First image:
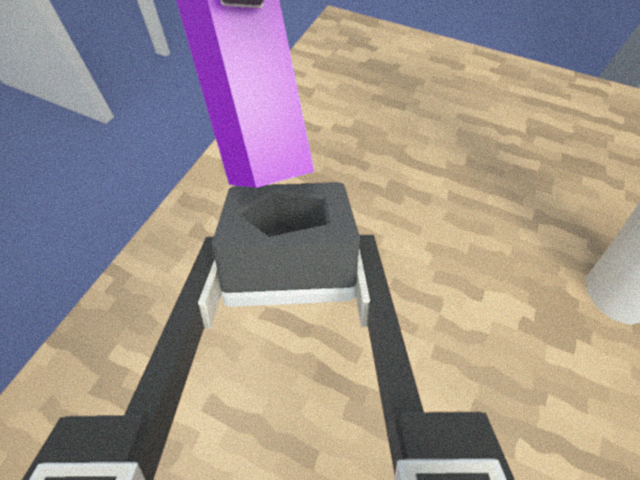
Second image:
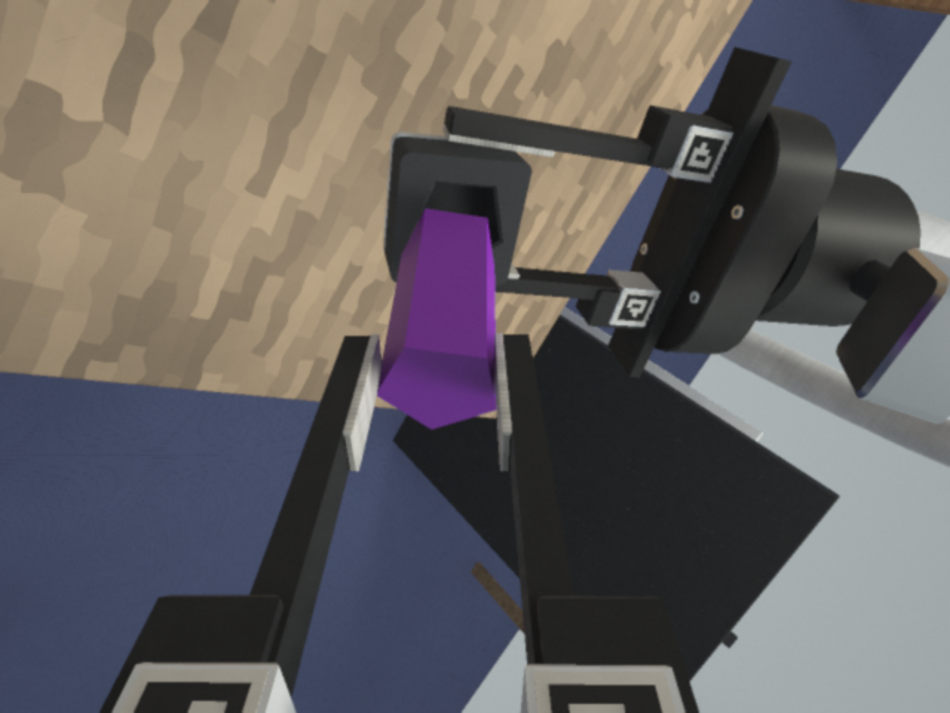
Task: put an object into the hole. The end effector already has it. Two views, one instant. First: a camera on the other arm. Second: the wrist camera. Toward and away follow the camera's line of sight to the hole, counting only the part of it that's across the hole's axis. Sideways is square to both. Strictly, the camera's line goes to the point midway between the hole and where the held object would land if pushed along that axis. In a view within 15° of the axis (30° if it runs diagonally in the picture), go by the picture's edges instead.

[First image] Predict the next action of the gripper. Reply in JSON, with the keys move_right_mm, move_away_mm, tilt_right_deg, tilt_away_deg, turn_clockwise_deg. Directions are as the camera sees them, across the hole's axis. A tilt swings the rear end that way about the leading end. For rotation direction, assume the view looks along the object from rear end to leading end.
{"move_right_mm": 3.0, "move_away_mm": -4.8, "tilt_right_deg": 10, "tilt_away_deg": -14, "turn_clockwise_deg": 1}
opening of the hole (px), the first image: (286, 210)
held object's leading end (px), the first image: (275, 175)
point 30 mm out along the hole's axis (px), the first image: (281, 117)
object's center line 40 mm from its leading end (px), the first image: (242, 38)
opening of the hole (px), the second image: (459, 225)
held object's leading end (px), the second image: (450, 248)
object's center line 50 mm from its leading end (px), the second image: (440, 368)
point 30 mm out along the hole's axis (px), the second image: (483, 270)
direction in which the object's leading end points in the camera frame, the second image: [0.03, -0.71, 0.71]
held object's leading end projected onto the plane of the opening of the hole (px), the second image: (443, 234)
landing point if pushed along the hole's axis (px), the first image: (277, 203)
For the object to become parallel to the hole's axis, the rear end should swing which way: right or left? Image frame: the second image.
right
